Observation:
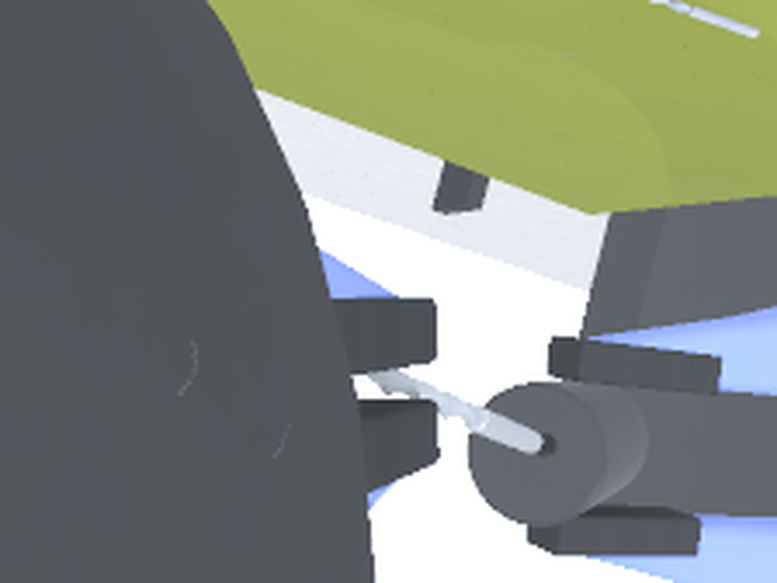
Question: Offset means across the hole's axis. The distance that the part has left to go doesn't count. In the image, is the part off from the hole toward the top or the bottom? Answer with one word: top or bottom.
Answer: top

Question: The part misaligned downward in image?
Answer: No

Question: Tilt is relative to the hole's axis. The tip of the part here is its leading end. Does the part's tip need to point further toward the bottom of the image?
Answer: No

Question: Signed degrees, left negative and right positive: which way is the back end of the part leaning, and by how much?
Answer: -3°

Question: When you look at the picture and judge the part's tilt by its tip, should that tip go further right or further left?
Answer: The tip should go further left.

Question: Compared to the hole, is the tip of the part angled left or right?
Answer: Right.
